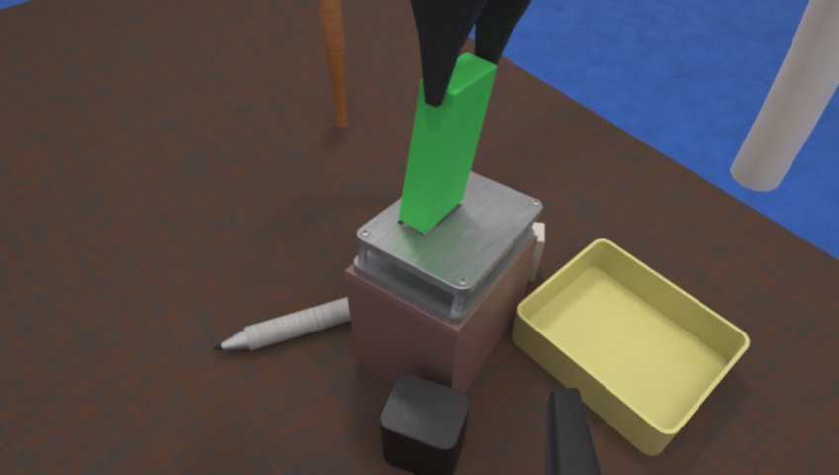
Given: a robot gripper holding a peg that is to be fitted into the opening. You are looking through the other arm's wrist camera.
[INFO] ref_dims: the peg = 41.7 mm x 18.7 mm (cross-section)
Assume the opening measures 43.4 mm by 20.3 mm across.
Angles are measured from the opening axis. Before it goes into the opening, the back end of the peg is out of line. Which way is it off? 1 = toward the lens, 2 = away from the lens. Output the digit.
1
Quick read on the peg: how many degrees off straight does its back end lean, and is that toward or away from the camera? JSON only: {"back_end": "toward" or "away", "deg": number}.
{"back_end": "toward", "deg": 6}
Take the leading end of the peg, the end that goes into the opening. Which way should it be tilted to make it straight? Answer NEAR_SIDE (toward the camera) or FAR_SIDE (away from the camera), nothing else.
NEAR_SIDE
